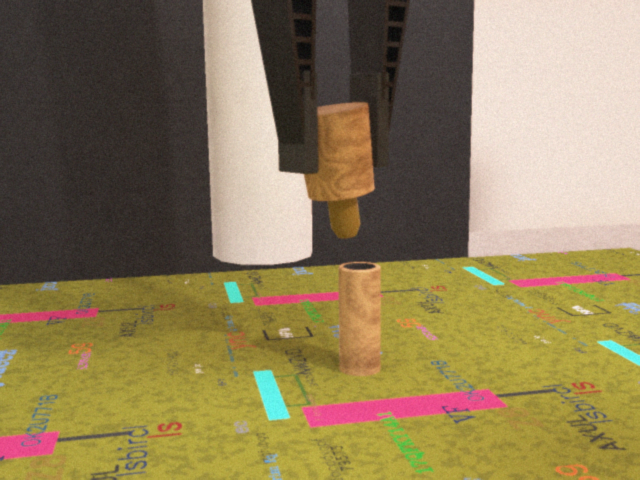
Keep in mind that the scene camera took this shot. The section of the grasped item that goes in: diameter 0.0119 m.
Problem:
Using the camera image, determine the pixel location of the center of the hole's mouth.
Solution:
(359, 266)

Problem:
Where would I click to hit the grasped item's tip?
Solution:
(347, 235)

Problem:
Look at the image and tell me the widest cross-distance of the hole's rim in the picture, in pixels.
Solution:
33 px

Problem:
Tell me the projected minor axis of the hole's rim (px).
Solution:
7 px

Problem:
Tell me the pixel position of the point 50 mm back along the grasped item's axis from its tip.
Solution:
(330, 111)

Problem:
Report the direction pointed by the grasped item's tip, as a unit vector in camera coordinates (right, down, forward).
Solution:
[0.14, 0.95, 0.28]

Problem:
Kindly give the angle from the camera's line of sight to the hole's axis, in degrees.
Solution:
77 deg

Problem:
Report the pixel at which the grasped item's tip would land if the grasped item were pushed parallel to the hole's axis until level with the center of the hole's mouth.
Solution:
(347, 263)

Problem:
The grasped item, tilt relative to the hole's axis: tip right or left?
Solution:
Right

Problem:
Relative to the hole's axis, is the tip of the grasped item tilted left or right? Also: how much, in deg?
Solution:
Right, 7 deg

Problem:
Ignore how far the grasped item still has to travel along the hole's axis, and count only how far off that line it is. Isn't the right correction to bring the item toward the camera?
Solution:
Yes

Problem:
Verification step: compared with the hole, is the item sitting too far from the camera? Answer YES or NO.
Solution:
YES

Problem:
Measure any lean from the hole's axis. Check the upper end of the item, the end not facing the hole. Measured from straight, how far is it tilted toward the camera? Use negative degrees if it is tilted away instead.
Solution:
6°

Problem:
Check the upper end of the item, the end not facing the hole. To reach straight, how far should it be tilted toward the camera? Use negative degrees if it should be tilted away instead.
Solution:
-6°

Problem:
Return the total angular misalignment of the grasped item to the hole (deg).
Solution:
9 deg
